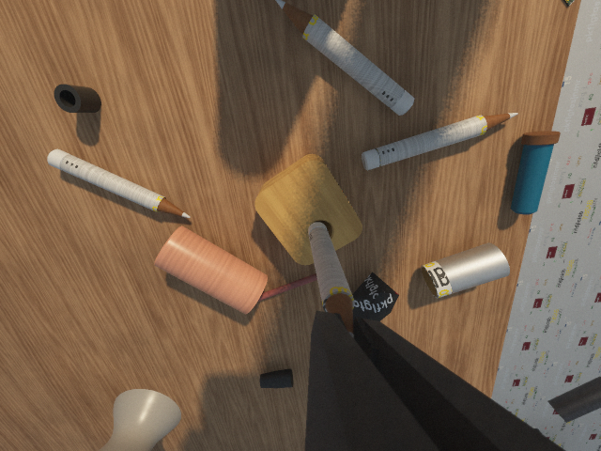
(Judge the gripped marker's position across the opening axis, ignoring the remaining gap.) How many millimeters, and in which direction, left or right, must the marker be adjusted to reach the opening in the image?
2.3 mm, right
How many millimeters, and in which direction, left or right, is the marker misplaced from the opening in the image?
2.3 mm, left
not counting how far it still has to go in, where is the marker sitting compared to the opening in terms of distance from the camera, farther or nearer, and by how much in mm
nearer, 2.8 mm
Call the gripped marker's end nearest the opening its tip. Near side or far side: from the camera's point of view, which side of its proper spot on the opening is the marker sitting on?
Near side
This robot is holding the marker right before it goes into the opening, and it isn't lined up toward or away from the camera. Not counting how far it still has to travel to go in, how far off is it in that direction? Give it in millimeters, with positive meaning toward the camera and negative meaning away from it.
+2.8 mm
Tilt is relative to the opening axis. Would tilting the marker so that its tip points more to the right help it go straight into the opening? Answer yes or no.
yes
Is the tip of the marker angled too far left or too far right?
Too far left
